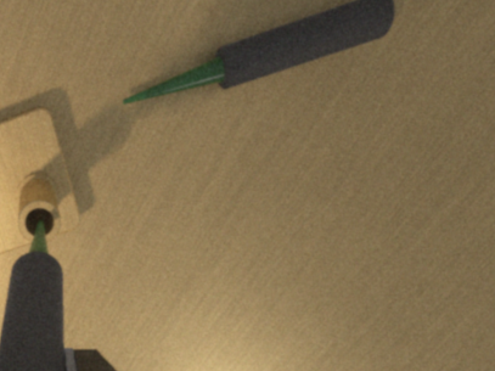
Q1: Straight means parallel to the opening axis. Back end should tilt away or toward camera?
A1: toward
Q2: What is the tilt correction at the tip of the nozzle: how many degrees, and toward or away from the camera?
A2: 6° away from the camera
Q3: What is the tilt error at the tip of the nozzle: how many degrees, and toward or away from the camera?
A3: 6° toward the camera
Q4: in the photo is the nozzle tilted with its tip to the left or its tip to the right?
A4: right
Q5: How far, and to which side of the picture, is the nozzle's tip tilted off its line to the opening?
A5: 3° to the right
